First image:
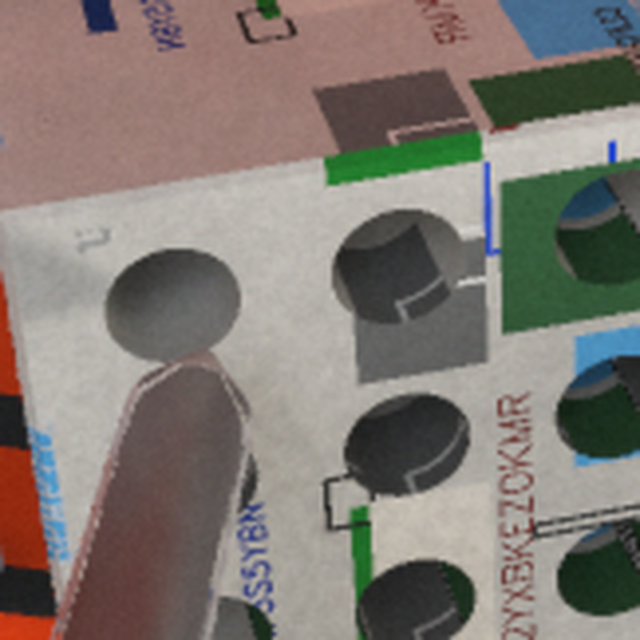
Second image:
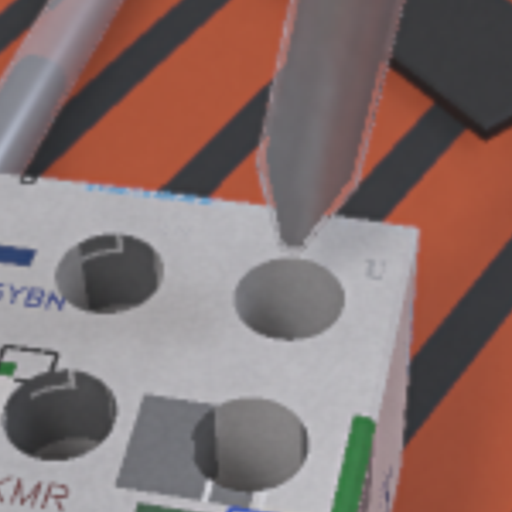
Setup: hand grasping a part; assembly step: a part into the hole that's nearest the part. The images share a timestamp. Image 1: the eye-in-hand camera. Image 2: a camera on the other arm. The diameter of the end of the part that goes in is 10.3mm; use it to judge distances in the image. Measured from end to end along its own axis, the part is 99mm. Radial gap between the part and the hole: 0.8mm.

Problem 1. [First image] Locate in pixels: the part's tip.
(203, 363)

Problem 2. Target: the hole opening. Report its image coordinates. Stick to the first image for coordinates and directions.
(172, 306)

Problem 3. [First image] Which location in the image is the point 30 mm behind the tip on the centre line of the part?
(147, 577)

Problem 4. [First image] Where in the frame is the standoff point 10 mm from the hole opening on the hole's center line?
(192, 376)

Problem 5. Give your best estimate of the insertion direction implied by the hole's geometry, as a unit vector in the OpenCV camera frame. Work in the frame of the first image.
[-0.15, -0.49, 0.86]

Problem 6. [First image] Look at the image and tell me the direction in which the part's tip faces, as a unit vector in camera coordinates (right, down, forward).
[0.15, -0.38, 0.91]

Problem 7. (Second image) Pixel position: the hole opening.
(289, 298)

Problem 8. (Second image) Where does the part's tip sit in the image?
(289, 248)

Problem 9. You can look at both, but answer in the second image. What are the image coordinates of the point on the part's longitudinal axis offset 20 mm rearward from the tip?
(329, 76)

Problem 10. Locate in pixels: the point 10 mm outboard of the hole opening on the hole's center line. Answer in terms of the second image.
(288, 233)

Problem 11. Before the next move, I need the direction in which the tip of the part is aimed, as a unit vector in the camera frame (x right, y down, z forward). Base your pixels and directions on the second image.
[-0.15, 0.68, 0.72]

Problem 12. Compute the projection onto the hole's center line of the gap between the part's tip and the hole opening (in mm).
9 mm

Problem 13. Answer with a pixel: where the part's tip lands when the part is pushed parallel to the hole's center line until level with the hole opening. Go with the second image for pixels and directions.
(290, 306)

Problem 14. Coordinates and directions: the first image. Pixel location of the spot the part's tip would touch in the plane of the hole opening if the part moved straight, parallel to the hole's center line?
(185, 300)

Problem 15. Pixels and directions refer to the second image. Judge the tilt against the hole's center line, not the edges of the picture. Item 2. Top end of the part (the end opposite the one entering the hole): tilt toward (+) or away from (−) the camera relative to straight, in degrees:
-15°

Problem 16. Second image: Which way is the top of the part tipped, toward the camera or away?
away

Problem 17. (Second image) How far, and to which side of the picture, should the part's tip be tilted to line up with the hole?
12° to the right

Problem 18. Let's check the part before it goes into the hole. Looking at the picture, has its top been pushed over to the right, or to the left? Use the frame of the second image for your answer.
Right

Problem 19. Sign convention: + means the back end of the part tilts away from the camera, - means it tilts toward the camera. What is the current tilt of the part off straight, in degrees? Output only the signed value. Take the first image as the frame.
-11

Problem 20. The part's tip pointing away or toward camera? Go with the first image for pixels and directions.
away
